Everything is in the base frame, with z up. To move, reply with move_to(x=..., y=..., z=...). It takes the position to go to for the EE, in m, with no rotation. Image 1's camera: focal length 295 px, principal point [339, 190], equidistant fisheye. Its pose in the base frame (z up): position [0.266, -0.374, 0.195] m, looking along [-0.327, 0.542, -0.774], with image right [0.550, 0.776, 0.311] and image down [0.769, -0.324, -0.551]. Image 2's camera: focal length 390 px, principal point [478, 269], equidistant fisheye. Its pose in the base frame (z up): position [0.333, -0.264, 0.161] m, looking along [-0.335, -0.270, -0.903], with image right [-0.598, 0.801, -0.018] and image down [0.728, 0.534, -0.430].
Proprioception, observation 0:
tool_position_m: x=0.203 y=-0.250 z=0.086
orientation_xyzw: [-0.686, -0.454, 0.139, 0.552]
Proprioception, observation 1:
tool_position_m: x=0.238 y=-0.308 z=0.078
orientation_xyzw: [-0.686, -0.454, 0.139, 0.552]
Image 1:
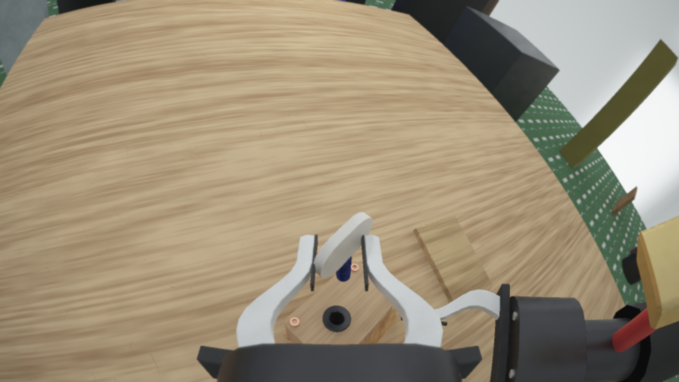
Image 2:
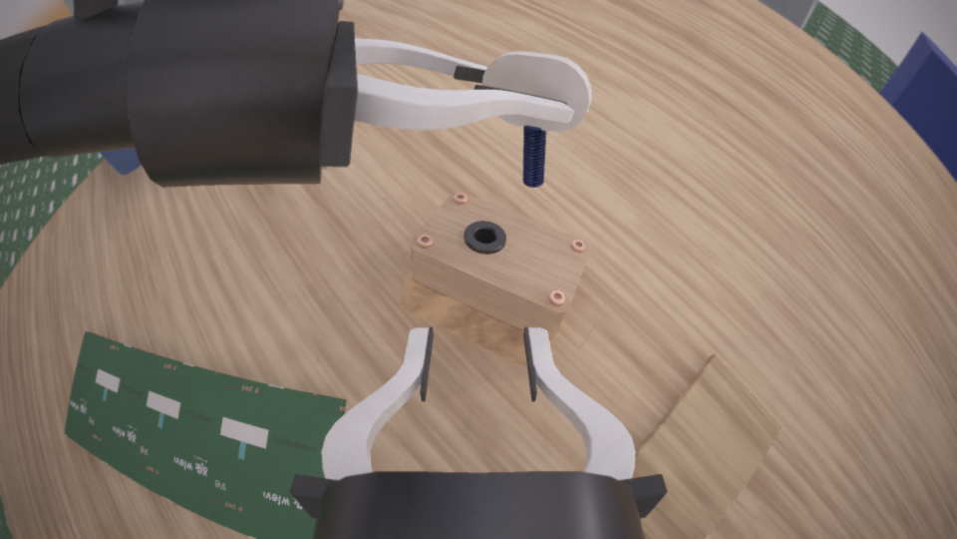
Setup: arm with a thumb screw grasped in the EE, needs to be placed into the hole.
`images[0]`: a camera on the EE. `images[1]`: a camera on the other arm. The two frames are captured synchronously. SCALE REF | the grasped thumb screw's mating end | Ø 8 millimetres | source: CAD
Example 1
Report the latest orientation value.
[-0.686, -0.454, 0.139, 0.552]
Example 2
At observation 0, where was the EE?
x=0.203 y=-0.250 z=0.086
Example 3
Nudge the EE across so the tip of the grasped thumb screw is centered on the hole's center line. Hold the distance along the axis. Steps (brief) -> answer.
Now at x=0.238 y=-0.308 z=0.078
Move by x=0.011 y=-0.010 z=0.003
x: 0.238 + 0.011 = 0.249
y: -0.308 - 0.010 = -0.318
z: 0.078 + 0.003 = 0.081
Final answer: move_to(x=0.249, y=-0.318, z=0.081)
